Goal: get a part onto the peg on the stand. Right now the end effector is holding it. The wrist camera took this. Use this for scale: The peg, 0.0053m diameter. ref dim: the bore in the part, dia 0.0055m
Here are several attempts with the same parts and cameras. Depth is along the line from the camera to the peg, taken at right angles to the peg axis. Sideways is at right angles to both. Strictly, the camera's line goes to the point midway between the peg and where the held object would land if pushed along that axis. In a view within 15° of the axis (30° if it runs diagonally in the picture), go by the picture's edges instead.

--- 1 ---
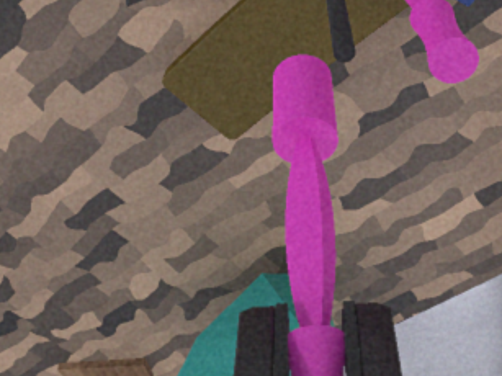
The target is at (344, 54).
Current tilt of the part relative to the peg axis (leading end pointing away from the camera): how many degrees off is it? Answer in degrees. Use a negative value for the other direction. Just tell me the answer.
-8.5
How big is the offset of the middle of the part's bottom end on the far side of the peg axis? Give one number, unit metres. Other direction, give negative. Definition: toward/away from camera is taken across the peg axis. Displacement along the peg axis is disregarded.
+0.0006
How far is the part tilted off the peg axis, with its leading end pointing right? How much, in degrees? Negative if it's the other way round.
0.0
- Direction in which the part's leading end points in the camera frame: [-0.05, -0.81, 0.59]
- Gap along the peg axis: 0.0088 m

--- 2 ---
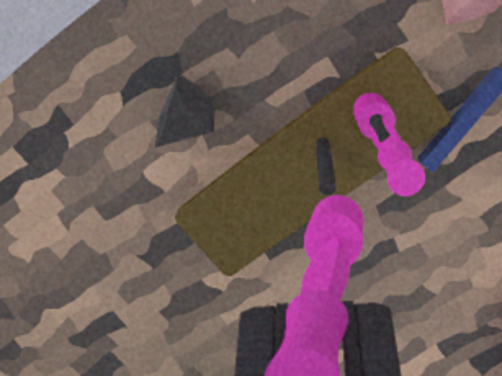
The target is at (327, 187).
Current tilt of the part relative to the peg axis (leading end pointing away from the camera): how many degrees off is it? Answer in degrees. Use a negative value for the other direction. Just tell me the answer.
+9.0
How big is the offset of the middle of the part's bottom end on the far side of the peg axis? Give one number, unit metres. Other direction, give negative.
-0.0015
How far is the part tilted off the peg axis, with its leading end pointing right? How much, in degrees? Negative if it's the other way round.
+4.6
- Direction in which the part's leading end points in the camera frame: [0.08, -0.29, 0.95]
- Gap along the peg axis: 0.0304 m

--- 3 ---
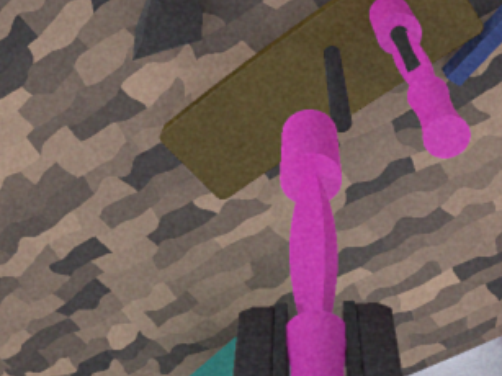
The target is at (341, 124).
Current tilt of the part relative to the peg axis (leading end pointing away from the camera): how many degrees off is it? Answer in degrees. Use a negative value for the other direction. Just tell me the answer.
0.0
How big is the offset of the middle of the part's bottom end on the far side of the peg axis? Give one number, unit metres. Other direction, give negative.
-0.0008
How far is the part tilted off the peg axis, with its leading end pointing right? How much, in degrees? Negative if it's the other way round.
0.0
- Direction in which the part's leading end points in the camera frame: [-0.03, -0.63, 0.78]
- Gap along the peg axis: 0.0052 m

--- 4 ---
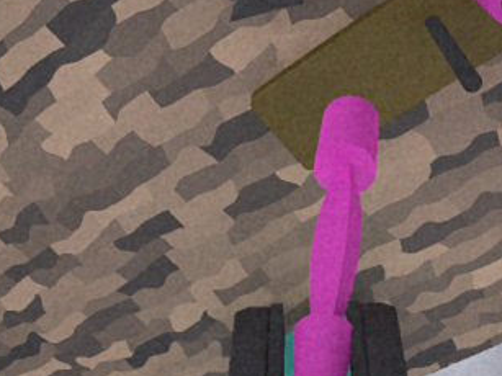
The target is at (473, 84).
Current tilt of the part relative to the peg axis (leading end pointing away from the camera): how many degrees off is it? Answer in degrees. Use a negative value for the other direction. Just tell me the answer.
-0.4
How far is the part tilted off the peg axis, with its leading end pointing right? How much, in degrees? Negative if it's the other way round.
+8.2
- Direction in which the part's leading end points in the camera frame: [0.10, -0.67, 0.73]
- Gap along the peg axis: 0.0083 m

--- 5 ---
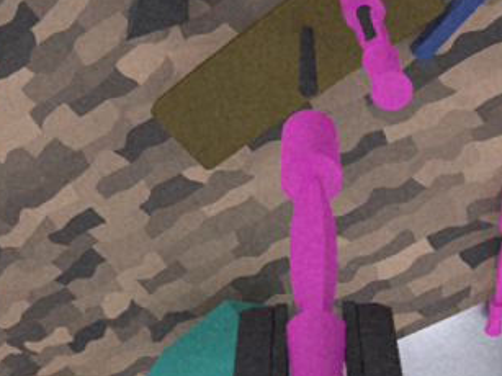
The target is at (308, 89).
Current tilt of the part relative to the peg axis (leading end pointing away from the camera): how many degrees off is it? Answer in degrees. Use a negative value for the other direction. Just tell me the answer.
0.0
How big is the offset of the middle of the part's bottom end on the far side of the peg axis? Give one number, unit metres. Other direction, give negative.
0.0000
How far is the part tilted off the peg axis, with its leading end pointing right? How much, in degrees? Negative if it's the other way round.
0.0
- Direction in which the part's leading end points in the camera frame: [-0.03, -0.63, 0.78]
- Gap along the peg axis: 0.0269 m

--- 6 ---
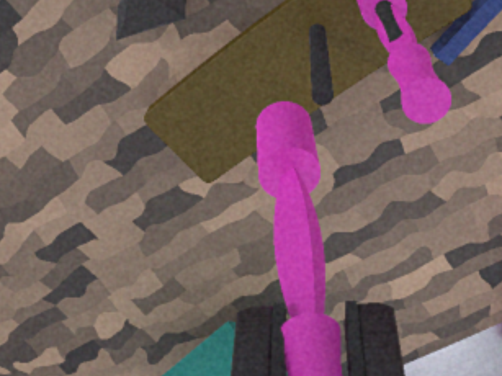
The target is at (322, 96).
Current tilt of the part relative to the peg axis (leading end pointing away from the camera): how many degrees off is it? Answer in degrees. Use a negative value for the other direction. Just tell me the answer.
-2.4
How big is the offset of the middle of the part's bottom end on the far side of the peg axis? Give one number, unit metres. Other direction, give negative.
+0.0048
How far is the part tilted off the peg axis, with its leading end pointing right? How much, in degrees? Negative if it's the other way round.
-4.5
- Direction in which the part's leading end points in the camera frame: [-0.11, -0.66, 0.75]
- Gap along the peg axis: 0.0055 m

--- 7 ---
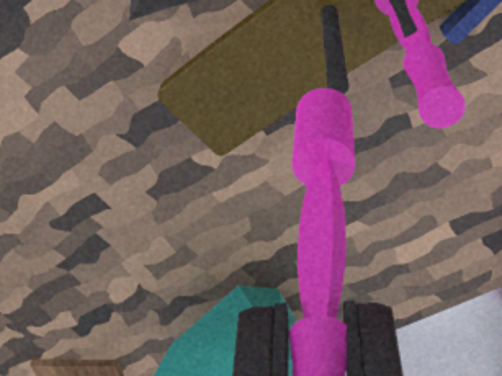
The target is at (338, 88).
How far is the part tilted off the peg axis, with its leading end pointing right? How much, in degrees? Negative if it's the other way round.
+2.6
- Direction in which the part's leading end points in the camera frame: [0.02, -0.70, 0.71]
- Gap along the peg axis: 0.0110 m

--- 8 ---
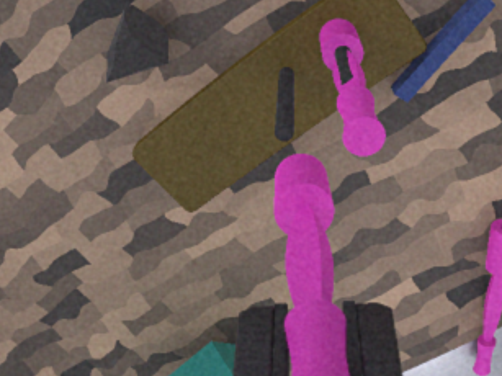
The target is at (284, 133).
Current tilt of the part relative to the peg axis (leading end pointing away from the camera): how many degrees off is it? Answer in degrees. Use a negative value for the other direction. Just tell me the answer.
+8.2
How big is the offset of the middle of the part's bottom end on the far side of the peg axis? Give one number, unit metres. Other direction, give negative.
+0.0030
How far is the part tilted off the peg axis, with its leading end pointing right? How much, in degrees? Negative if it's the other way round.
-1.1
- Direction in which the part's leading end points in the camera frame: [-0.06, -0.46, 0.88]
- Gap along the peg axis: 0.0202 m
